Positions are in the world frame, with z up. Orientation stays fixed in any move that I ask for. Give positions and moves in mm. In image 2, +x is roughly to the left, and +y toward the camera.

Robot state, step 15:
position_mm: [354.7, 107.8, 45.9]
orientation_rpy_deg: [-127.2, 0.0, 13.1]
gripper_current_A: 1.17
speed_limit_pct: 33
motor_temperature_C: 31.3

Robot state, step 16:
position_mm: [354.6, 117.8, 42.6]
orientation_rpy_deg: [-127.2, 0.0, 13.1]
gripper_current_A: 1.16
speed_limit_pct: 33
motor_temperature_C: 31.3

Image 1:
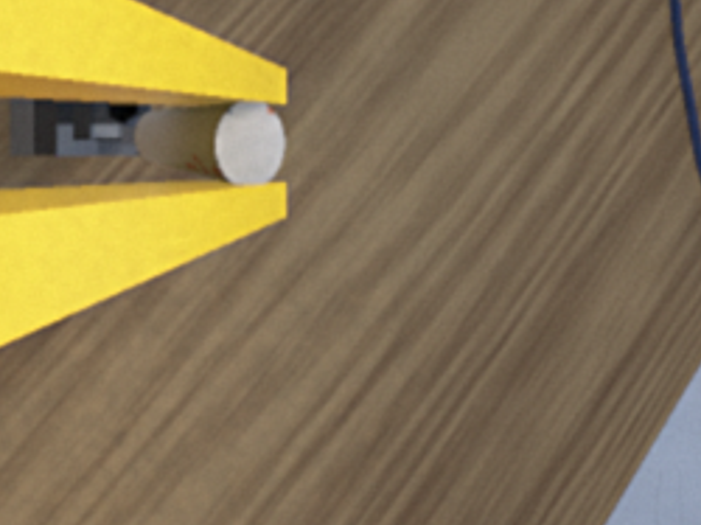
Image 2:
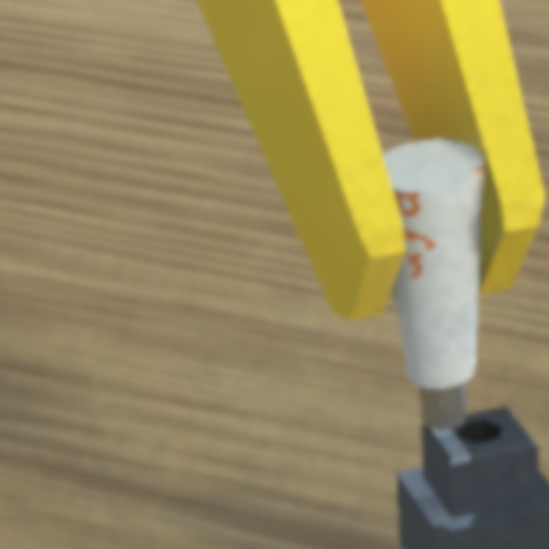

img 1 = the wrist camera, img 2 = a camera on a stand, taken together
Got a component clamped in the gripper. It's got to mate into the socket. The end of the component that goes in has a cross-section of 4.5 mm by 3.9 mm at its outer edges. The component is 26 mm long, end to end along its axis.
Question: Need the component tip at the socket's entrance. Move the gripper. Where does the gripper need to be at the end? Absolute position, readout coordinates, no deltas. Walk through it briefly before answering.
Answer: Now at [354.6, 117.8, 42.6]
Move by [-3.3, -1.3, -2.4]
x: 354.6 - 3.3 = 351.3
y: 117.8 - 1.3 = 116.5
z: 42.6 - 2.4 = 40.2
=> [351.3, 116.5, 40.2]

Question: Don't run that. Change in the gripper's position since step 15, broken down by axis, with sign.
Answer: [-0.1, 10.0, -3.3]

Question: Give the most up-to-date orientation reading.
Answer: [-127.2, 0.0, 13.1]
